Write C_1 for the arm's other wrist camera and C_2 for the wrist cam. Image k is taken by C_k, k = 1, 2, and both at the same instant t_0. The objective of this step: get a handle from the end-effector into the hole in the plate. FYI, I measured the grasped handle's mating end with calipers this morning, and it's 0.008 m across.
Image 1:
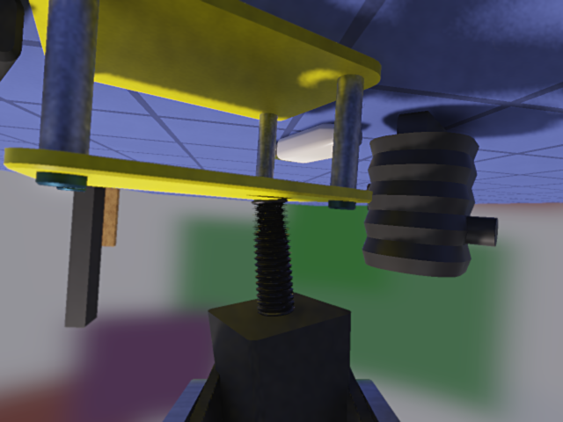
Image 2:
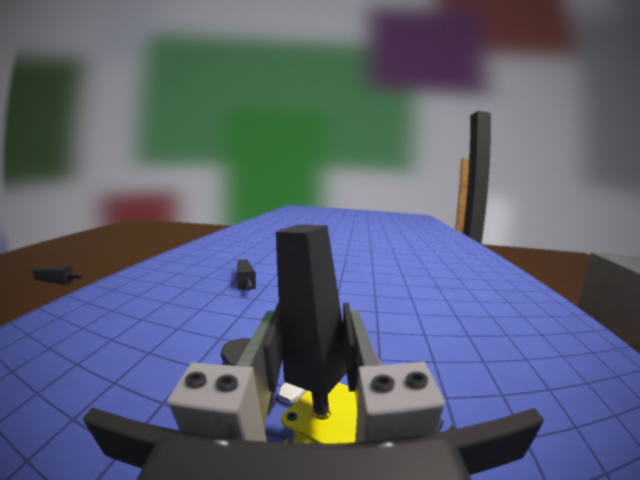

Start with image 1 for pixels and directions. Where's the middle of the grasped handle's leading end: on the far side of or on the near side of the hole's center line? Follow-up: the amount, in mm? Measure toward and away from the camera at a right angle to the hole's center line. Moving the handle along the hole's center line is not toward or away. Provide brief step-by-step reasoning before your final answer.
Image 1: tip at [269, 199], hole at [269, 196]
Image 2: tip at [321, 410], hole at [321, 413]
Let g be the gap along the axis, d the offset away from image 1's camera, and s the offset to the right in image 1
s ≈ 0.1 mm
In image 1 it looks 0.6 mm out along the axis: 1.0 g + 0.04 d = 0.6
In image 2 it looks 1.7 mm out along the axis: 0.7 g + 0.71 d - 0.01 s = 1.7
Solving: g = 0.5 mm, d = 1.9 mm
Answer: 1.9 mm to the far side
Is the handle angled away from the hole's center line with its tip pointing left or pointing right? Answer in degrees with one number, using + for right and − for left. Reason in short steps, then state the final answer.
Tip at [269, 199]
30 mm back along its center line: [278, 343]
If it were straight, that would be at [259, 343]
The difference has a component of 18.5 px right
At about 4.81 px/mm, that's 18.5 / 4.81 = 3.8 mm
Its tail end leans asin(3.8 / 30) = 7° that way, so its tip points left
Answer: -7
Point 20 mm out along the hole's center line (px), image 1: [262, 295]
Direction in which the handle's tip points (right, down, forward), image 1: [-0.06, -1.00, 0.00]
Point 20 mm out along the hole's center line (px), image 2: [323, 383]
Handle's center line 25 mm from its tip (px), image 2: [317, 371]
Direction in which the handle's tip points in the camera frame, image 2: [0.08, 0.97, 0.21]
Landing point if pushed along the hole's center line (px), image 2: [321, 410]
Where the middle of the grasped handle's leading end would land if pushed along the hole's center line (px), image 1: [269, 197]
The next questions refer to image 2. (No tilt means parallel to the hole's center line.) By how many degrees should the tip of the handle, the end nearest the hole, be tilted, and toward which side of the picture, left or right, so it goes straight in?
7° to the left
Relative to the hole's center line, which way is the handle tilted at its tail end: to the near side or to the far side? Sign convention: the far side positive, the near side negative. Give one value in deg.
-1
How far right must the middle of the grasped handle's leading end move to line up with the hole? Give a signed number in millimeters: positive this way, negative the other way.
0.1
